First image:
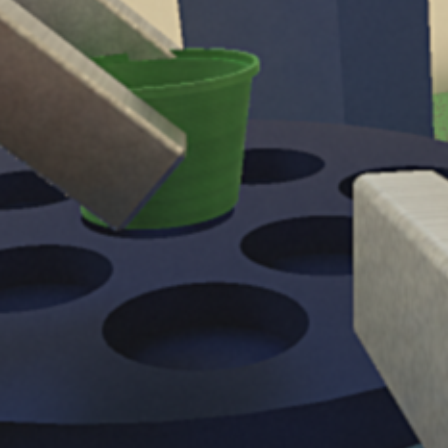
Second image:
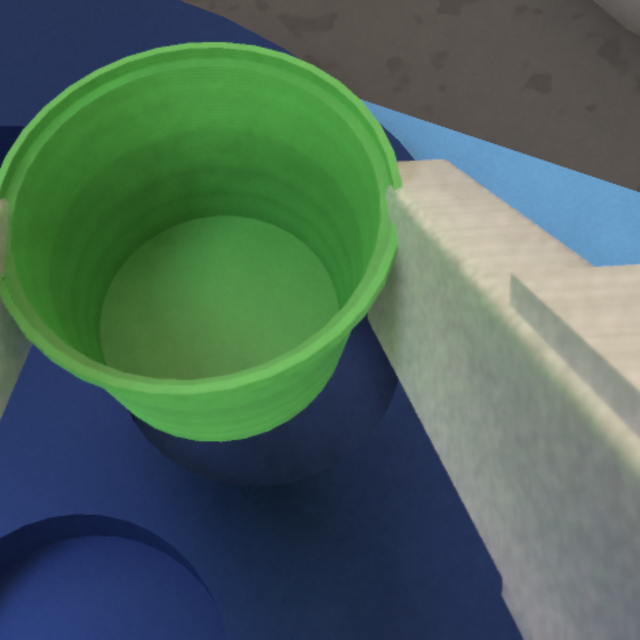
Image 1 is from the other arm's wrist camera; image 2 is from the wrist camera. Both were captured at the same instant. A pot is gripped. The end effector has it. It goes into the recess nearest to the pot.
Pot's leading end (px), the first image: (159, 202)
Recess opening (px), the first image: (204, 321)
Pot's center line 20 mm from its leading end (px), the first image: (152, 120)
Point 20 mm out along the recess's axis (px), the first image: (200, 245)
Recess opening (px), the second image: (256, 346)
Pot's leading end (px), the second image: (218, 319)
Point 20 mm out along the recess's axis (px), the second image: (247, 292)
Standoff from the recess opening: 0.0295 m
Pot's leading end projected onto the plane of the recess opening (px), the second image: (237, 399)
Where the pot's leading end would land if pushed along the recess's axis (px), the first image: (167, 315)
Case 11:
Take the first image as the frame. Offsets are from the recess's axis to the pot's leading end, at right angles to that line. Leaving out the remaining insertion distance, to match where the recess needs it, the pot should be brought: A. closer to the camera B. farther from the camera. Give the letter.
A
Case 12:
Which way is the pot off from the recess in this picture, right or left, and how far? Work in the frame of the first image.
Left, 9.2 mm
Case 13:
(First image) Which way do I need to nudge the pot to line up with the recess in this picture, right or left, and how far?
Right, 9.2 mm
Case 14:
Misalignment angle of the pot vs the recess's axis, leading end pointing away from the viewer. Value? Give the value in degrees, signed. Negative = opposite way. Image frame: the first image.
0
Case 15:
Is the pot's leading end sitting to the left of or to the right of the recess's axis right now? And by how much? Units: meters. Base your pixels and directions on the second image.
0.0052 m left
